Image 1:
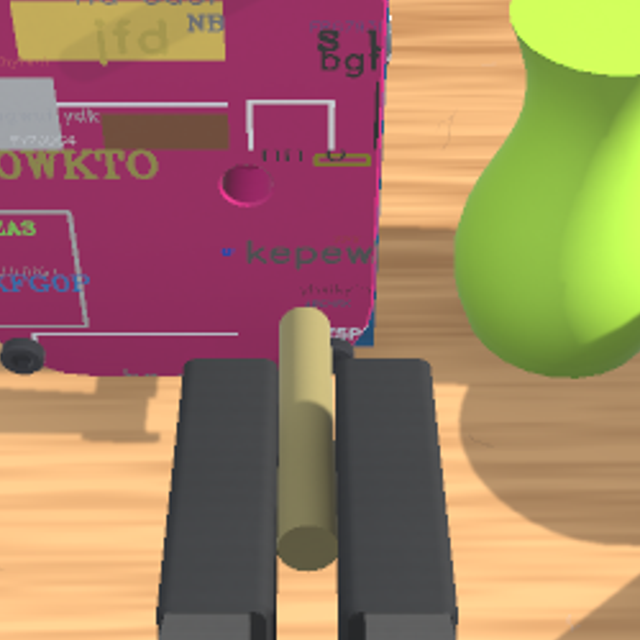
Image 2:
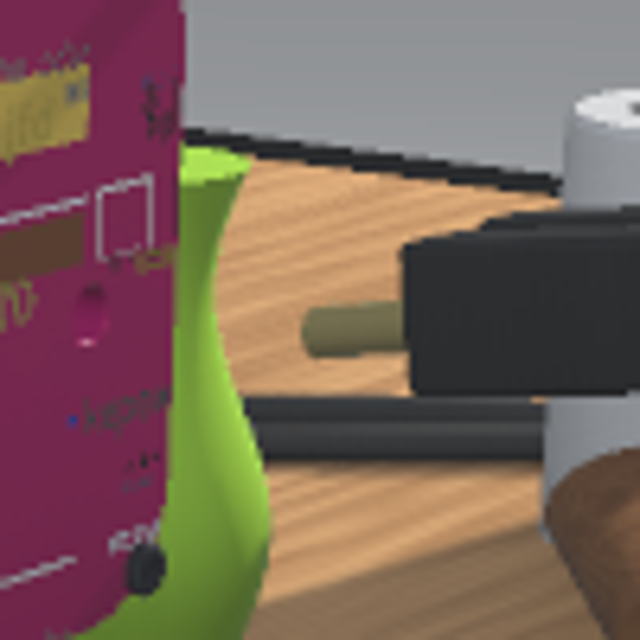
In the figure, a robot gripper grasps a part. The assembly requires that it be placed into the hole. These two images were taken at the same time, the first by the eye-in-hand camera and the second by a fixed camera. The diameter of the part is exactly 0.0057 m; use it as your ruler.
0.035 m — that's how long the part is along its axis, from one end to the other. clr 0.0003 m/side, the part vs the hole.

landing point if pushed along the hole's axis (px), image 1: (304, 186)
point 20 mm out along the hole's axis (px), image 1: (241, 300)
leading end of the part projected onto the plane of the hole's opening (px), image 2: (129, 303)
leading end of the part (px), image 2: (316, 333)
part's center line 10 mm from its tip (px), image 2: (396, 326)
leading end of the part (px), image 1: (304, 327)
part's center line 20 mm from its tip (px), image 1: (306, 441)
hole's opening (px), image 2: (91, 313)
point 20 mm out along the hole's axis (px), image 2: (245, 338)
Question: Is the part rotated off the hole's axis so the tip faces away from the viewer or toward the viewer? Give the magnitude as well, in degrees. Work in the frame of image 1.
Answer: 12° away
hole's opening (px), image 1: (246, 185)
